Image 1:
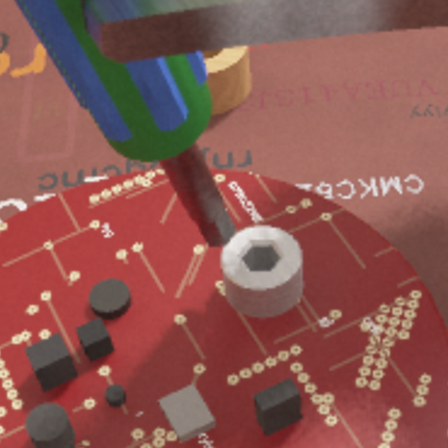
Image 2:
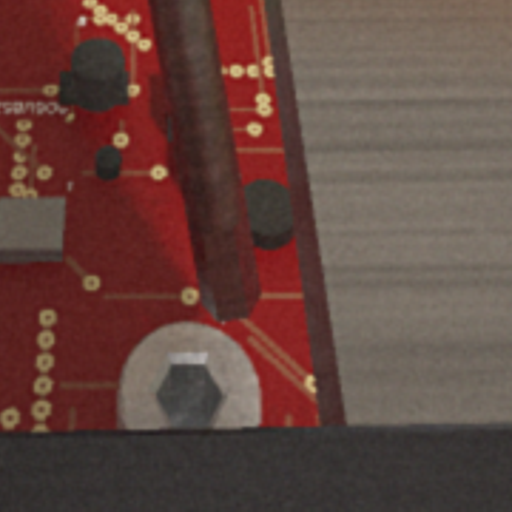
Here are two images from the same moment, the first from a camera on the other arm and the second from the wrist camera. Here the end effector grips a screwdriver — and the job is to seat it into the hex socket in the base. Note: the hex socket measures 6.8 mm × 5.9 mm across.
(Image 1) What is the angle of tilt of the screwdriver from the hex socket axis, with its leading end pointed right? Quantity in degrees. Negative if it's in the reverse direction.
9

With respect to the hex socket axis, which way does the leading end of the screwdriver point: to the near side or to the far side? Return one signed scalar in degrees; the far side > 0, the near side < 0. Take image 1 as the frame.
15

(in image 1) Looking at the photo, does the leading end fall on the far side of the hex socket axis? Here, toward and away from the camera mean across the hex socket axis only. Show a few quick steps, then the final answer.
Image 1: leading end at x=219, y=232, hex socket at x=260, y=255
Image 2: leading end at x=232, y=302, hex socket at x=189, y=389
Let g be the gap along the axis, d the offset away from image 1's camera, and s the offset to the right in image 1
s ≈ -6.6 mm
In image 1 it looks 4.7 mm out along the axis: 0.64 g + 0.77 d + 0.02 s = 4.7
In image 2 it looks 4.1 mm across the axis (right is positive): 0.96 d - 0.28 s = 4.1
Solving: g = 4.7 mm, d = 2.3 mm
Answer: Yes

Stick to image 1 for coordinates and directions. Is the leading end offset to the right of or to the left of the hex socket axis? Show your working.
Leading end at x=219, y=232, hex socket at x=260, y=255
Gap along the axis ≈ 4.7 mm
Pushed straight in, it lands at x=221, y=250
Its miss has a component of 37.9 px left
Scale that way ≈ 5.76 px/mm
Offset = 37.9 / 5.76 = 6.6 mm
Answer: Left
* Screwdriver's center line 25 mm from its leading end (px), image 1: x=183, y=163
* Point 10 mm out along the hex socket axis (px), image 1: x=256, y=217
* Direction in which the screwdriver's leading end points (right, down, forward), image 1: [0.10, 0.25, 0.96]
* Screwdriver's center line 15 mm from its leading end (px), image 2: x=207, y=164
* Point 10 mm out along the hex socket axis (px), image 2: x=191, y=315
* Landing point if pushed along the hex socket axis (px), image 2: x=230, y=336
